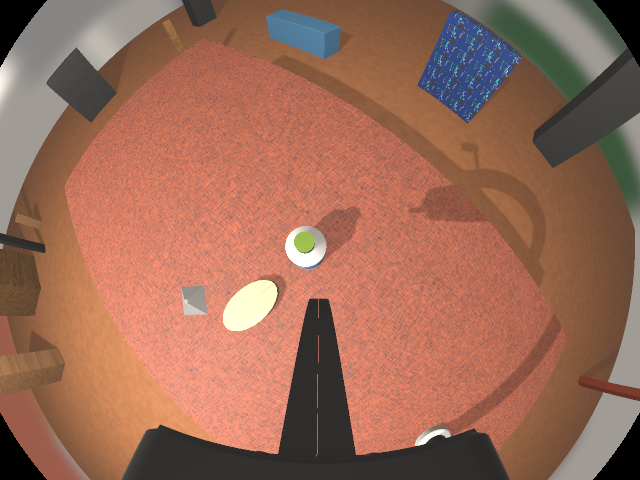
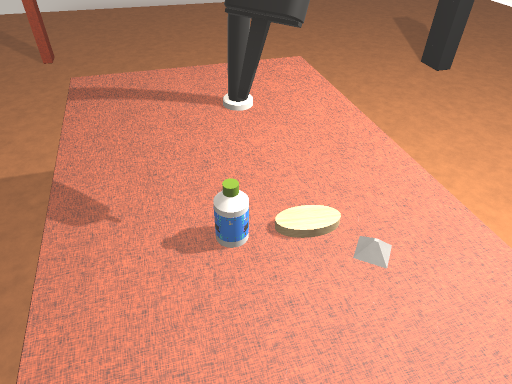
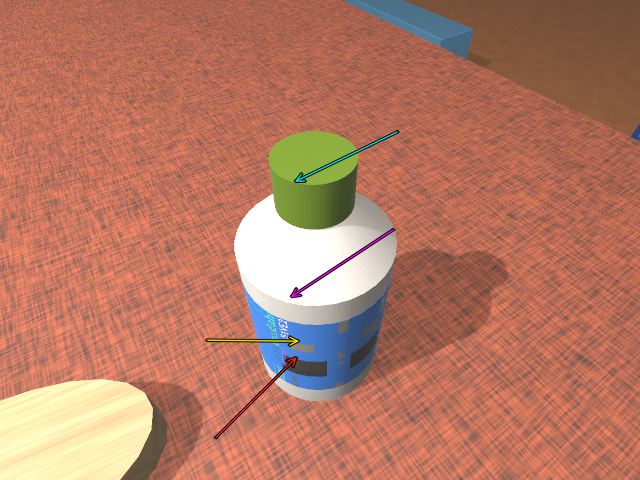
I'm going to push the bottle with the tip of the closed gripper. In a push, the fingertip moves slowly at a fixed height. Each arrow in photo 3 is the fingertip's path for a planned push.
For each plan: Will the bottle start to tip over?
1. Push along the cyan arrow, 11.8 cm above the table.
Yes.
